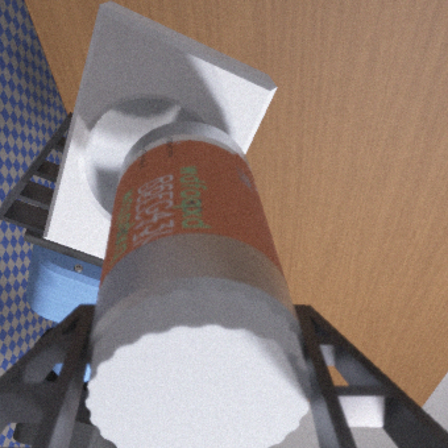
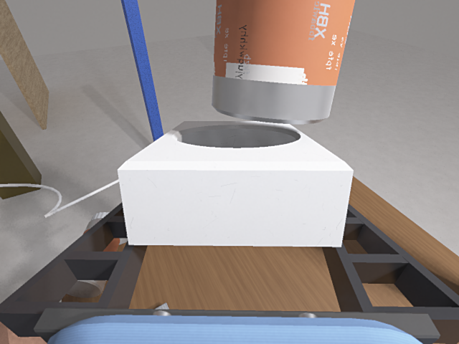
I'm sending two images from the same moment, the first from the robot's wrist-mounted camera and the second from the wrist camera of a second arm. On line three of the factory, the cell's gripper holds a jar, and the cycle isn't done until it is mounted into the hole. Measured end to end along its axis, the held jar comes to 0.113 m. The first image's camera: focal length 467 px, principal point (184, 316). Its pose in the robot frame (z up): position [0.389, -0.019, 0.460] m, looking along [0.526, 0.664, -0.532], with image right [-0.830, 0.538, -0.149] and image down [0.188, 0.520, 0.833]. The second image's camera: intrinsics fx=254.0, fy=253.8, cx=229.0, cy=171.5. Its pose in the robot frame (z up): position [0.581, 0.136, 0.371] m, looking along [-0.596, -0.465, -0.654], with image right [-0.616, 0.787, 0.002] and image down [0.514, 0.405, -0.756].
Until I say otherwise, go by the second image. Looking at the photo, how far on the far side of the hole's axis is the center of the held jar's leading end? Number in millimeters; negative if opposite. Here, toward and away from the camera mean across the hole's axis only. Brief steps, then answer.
The second image: leading end at (268, 112), hole at (236, 133)
The first image: leading end at (185, 187), hole at (150, 171)
Let g be the gap along the axis, d the offset away from the second image's camera, and s the offset to the right in the second image
s ≈ 15.3 mm
In the second image it looks 10.2 mm out along the axis: 0.98 g + 0.17 d - 0.01 s = 10.2
In the first image it looks 2.5 mm out along the axis: 0.34 g - 0.92 d + 0.17 s = 2.5
Solving: g = 9.9 mm, d = 3.8 mm
So: 3.8
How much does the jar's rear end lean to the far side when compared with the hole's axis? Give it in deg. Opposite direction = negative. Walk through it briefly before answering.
If it were straight, the jar would be seen about 85° from end-on
It's seen about 81° from end-on
Its rear end leans 85 - 81 = 4° to the near side, so its leading end points to the far side
So: -4
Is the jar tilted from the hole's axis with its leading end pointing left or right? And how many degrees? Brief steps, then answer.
Leading end at (268, 112)
30 mm back along its center line: (277, 43)
If it were straight, that would be at (271, 43)
The difference has a component of 5.6 px right
At about 2.28 px/mm, that's 5.6 / 2.28 = 2.5 mm
Its rear end leans asin(2.5 / 30) = 5° that way, so its leading end points left
So: left, 5°
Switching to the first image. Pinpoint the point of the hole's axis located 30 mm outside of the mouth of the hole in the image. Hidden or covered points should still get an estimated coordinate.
(143, 198)
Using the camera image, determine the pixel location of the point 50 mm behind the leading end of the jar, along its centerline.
(189, 255)
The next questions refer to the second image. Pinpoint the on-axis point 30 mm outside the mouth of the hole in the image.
(236, 67)
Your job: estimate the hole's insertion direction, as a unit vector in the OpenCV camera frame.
[0.00, 0.95, 0.32]
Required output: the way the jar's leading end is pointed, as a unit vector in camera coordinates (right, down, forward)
[-0.07, 0.92, 0.38]
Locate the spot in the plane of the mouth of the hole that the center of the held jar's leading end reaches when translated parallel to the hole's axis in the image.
(267, 132)
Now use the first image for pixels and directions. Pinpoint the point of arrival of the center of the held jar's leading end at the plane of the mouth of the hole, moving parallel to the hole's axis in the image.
(185, 179)
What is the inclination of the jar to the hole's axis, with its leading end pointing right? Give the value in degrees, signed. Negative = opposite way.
-3
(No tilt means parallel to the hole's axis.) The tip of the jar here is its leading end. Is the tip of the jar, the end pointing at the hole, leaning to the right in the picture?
No
